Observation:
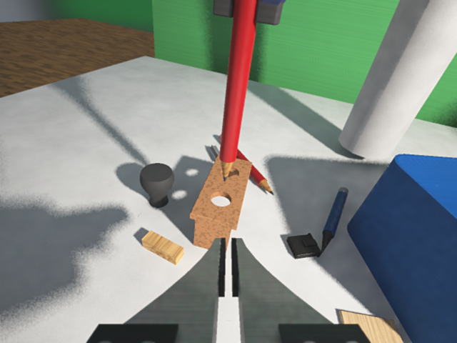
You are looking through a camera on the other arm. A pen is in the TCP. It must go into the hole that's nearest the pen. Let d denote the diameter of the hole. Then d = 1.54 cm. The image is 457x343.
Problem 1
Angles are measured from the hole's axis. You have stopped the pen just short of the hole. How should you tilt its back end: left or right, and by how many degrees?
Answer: Right, 2°
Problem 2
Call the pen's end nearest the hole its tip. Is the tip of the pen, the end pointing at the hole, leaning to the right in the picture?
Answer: Yes
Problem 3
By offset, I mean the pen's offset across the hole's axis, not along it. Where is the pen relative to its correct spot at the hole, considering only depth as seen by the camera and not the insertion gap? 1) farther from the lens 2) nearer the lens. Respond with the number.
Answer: 2
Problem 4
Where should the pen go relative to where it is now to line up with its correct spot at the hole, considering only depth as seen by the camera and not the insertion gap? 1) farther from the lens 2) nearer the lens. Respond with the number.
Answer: 1
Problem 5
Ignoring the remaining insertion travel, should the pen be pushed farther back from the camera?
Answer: Yes.
